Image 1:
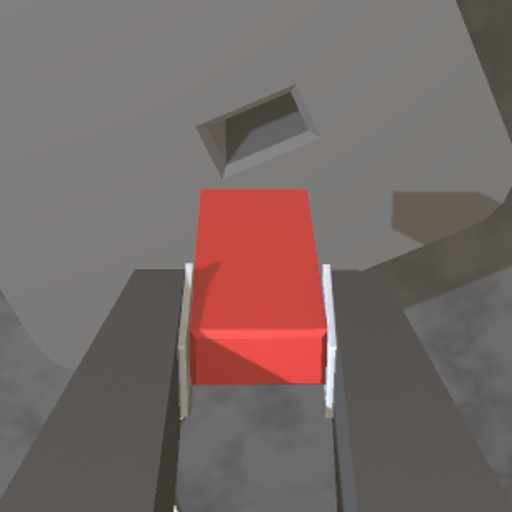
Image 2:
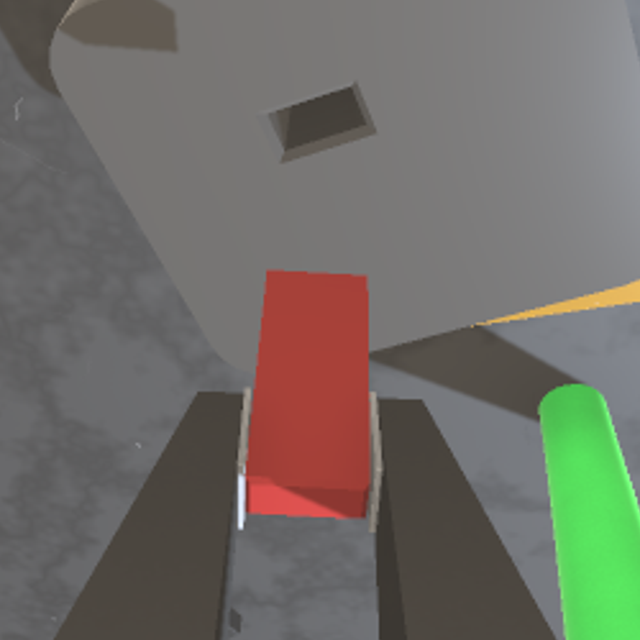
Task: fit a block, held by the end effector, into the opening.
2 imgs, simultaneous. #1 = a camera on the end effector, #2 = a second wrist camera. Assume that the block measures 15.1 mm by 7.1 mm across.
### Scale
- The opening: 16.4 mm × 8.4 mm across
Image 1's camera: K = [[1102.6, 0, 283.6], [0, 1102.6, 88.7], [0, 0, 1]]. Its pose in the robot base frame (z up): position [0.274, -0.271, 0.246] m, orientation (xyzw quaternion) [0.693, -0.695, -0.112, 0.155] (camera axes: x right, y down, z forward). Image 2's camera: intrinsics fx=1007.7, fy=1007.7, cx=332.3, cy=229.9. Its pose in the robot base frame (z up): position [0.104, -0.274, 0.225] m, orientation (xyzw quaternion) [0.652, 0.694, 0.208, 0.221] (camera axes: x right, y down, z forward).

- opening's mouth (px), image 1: (258, 132)
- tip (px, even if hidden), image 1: (253, 209)
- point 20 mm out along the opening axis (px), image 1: (263, 182)
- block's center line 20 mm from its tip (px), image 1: (256, 276)
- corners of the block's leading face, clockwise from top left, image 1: (205, 191), (302, 191), (301, 227), (205, 228)
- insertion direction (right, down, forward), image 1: [-0.06, -0.37, 0.93]
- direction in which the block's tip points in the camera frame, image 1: [-0.04, -0.32, 0.95]
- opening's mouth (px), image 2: (316, 123)
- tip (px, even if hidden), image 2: (316, 287)
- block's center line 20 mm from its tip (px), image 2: (311, 384)
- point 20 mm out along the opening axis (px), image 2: (310, 182)
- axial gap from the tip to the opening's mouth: 40.2 mm
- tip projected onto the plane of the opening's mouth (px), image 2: (327, 151)
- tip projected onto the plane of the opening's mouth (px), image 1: (245, 102)

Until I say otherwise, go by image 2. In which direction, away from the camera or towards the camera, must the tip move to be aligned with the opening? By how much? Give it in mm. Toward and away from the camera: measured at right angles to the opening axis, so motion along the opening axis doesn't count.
5.7 mm towards

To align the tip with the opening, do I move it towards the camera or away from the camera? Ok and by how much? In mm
5.7 mm towards

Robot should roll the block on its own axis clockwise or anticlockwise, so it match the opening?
anticlockwise

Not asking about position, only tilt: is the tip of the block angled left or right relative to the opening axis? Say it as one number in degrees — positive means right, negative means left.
-1

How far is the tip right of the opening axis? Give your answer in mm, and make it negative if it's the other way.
2.4

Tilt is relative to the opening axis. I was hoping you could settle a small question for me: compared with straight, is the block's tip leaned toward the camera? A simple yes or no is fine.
Yes

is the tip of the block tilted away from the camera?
no

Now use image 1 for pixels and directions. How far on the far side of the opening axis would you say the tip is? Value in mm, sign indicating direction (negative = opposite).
-5.9
